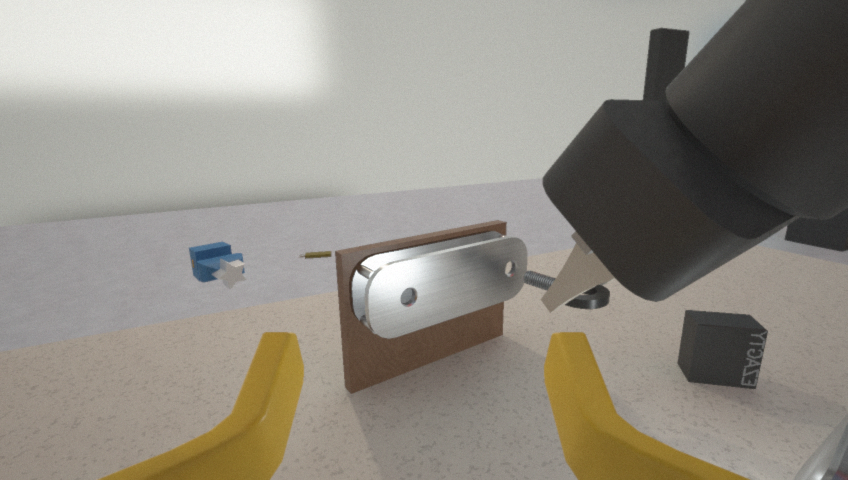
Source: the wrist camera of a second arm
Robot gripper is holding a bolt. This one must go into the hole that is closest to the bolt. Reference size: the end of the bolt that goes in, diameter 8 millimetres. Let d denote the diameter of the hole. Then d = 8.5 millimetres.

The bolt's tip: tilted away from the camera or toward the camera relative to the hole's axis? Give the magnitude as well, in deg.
toward, 4 degrees
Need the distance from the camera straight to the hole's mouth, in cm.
25.5 cm
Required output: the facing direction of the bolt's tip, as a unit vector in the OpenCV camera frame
[-0.63, -0.20, 0.75]
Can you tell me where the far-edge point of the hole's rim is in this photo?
[515, 270]
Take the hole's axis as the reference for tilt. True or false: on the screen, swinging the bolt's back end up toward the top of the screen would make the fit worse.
True
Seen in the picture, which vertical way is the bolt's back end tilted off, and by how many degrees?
Up, 2°
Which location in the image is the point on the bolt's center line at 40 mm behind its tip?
[594, 298]
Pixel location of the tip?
[527, 276]
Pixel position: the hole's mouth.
[511, 268]
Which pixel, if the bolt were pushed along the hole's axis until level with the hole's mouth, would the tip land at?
[511, 270]
